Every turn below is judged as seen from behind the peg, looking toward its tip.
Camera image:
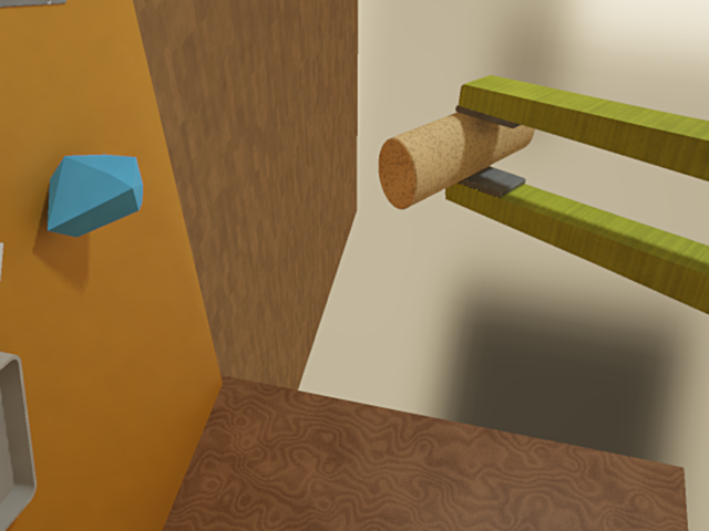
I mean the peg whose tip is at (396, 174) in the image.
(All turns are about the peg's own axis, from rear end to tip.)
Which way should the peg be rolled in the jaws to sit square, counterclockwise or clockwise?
counterclockwise
